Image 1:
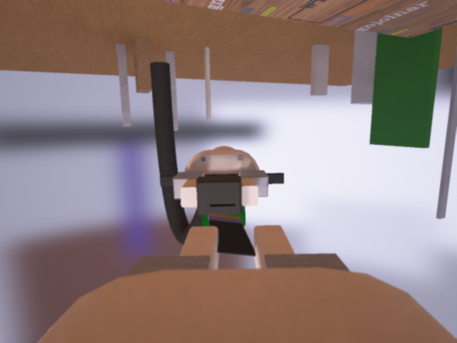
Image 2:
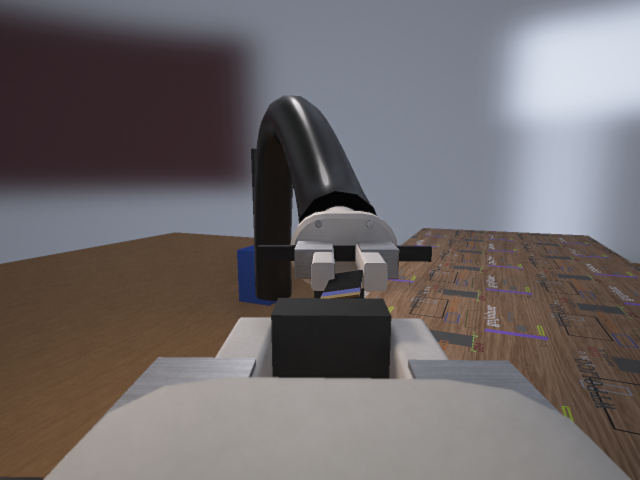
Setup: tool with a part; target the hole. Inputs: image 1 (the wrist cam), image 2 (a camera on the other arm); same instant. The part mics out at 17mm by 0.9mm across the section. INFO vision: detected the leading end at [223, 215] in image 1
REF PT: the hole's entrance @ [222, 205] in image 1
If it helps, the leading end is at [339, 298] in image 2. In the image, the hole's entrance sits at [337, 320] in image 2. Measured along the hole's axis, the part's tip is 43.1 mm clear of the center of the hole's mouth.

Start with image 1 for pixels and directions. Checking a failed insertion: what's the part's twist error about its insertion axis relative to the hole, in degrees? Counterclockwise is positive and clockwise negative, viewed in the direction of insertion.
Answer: -11°
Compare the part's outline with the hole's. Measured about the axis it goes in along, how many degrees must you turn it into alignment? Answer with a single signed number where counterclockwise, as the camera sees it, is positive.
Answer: +11 degrees
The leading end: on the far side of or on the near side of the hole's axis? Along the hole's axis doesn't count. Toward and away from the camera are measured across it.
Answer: Near side
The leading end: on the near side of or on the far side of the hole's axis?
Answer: Near side
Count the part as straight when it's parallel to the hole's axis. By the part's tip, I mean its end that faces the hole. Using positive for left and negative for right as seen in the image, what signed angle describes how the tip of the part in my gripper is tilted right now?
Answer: 7°
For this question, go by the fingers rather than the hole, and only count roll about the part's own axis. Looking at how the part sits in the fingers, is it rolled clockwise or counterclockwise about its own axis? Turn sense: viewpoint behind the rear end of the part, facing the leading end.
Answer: Clockwise
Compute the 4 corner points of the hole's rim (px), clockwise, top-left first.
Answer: [210, 204], [235, 203], [235, 206], [210, 206]
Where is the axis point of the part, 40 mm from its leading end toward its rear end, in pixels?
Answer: [233, 248]
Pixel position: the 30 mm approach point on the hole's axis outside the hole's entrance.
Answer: [221, 220]
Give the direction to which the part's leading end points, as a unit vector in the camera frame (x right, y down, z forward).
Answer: [-0.12, -0.17, 0.98]
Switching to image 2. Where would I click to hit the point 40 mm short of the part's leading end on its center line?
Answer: [346, 274]
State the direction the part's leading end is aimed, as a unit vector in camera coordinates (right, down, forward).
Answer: [-0.15, 0.17, -0.98]
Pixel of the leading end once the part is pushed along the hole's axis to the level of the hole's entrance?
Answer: [343, 341]
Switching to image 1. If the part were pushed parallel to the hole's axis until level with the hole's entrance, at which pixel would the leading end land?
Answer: [225, 195]
